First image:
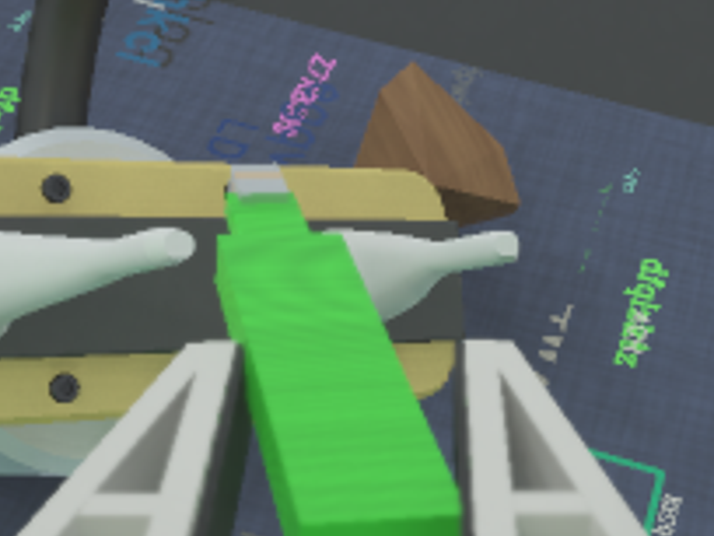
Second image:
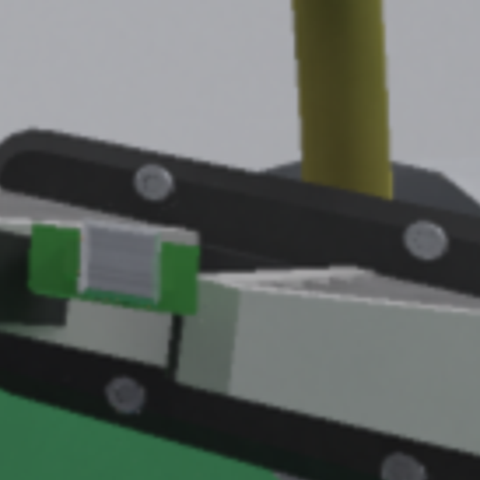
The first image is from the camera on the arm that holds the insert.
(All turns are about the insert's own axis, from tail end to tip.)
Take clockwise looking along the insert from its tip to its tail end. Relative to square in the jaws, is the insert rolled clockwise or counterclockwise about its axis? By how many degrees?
Counterclockwise, 5 degrees
